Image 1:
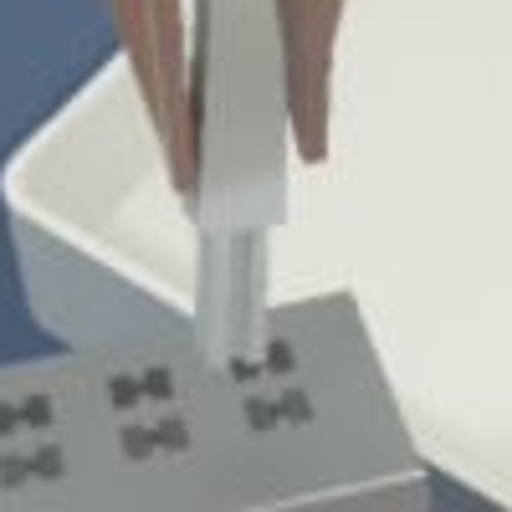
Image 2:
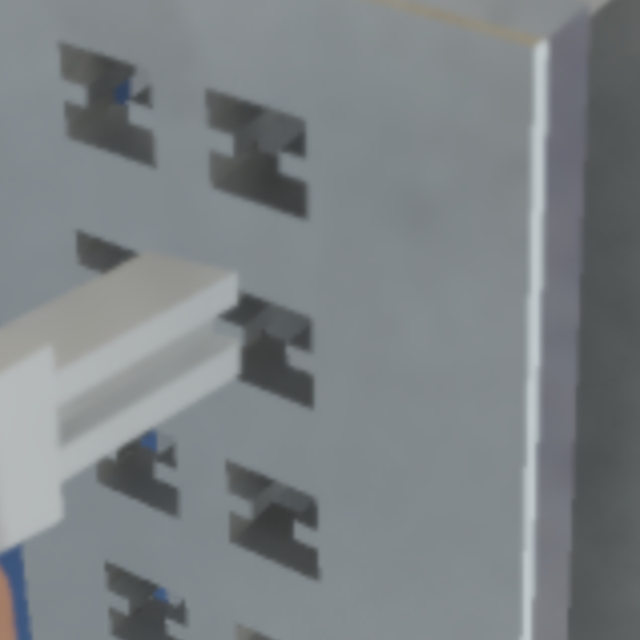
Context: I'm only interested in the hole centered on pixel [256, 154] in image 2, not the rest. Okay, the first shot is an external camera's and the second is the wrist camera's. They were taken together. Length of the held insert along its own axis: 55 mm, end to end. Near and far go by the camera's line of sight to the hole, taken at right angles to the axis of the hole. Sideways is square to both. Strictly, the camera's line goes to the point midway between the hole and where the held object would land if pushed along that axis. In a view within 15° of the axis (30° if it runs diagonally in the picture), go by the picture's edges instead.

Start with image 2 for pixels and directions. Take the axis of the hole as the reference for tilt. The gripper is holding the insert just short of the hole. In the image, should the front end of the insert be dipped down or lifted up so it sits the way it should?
up

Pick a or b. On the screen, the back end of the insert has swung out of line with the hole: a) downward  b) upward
b

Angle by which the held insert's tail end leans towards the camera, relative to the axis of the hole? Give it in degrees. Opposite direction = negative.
8

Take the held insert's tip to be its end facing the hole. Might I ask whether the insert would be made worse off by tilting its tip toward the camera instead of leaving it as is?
No

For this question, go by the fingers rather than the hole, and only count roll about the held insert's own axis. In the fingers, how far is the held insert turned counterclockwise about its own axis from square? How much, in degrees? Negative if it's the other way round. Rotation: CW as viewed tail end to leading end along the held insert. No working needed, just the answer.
7
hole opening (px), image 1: (278, 409)
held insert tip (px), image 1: (229, 353)
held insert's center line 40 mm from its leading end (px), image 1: (239, 19)
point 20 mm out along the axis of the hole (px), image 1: (250, 257)
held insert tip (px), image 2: (196, 310)
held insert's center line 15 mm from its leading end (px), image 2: (31, 402)
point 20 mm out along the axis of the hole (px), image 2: (48, 318)
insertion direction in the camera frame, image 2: [0.64, -0.44, 0.62]
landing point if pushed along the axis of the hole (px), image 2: (295, 227)
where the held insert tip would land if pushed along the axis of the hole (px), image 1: (244, 430)
